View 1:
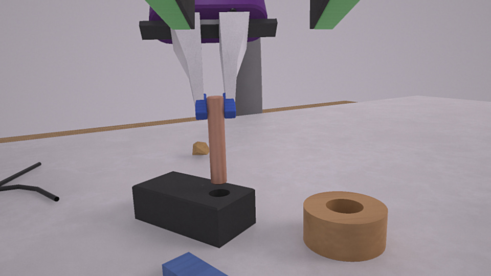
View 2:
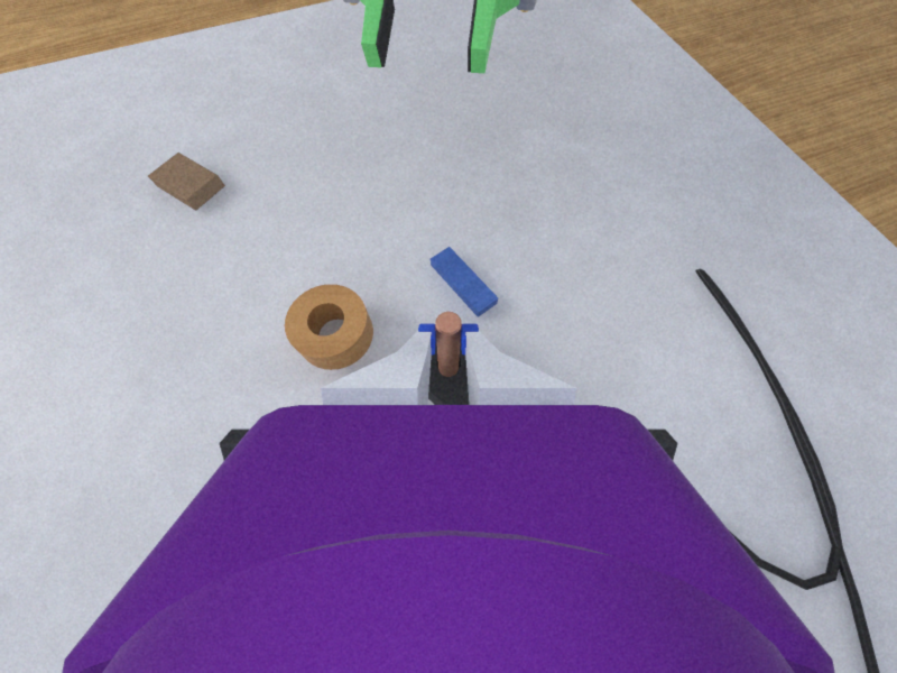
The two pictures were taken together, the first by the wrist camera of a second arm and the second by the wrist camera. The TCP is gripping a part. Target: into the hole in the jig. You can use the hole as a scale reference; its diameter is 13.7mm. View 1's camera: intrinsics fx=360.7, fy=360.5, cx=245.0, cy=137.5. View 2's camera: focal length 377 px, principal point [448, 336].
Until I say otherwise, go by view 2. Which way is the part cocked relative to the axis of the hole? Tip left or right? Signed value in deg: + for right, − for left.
0
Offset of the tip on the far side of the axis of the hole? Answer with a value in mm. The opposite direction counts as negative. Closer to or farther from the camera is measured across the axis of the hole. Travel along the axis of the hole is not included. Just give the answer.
-5
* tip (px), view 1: [218, 182]
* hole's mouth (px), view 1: [219, 192]
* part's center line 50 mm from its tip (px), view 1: [215, 104]
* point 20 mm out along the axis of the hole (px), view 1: [218, 162]
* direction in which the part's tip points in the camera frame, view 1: [0.03, 0.98, 0.22]
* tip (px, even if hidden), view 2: [448, 367]
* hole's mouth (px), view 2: [448, 362]
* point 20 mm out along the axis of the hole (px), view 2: [448, 348]
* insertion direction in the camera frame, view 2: [0.00, 0.40, 0.92]
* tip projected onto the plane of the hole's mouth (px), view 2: [448, 370]
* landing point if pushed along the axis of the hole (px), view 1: [219, 190]
